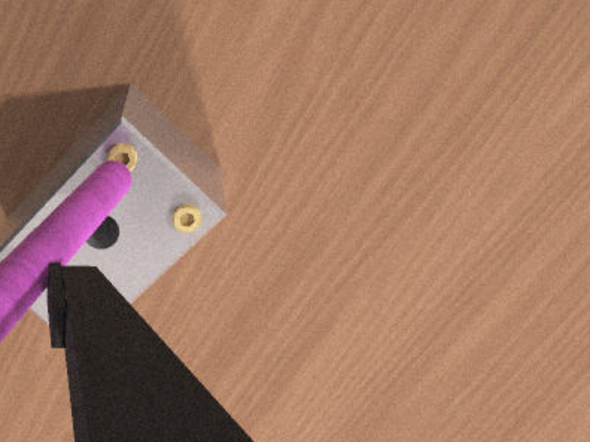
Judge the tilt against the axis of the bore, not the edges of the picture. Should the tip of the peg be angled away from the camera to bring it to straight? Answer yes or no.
yes
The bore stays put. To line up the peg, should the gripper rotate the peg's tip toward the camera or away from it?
Rotate the tip 2.3° away from the camera.
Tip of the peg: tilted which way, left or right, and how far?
10.8° to the right
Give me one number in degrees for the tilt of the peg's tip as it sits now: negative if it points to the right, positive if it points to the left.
-10.8°
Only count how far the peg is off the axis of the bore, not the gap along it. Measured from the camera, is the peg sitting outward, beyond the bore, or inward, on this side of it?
Inward
